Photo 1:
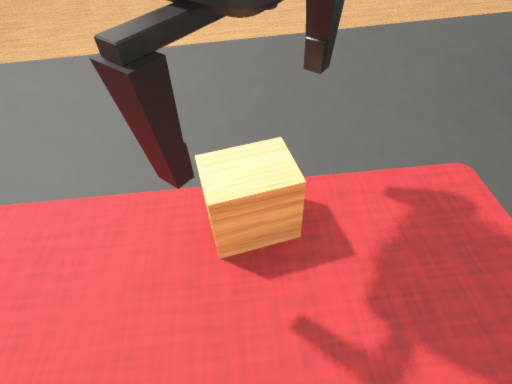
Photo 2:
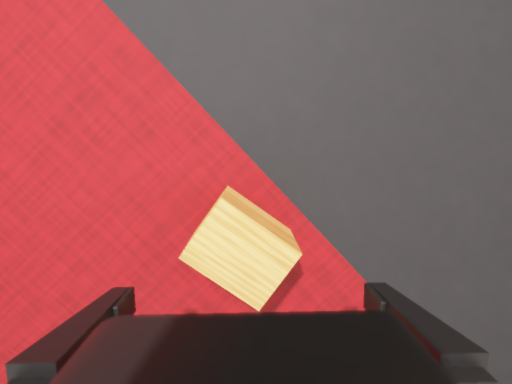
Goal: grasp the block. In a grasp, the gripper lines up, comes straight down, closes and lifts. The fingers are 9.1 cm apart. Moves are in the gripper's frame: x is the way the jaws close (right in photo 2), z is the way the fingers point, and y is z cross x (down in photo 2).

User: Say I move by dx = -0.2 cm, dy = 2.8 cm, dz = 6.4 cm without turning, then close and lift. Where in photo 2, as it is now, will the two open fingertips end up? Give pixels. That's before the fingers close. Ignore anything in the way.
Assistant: [172, 290] and [320, 288]

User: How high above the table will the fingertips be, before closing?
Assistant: 1.5 cm

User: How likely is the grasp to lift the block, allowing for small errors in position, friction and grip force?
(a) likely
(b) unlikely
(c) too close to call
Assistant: b

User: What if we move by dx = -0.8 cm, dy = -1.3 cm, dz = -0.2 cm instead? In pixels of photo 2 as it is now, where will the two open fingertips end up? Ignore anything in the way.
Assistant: [109, 270] and [346, 266]

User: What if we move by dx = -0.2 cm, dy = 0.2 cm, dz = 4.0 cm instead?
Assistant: [159, 264] and [331, 261]
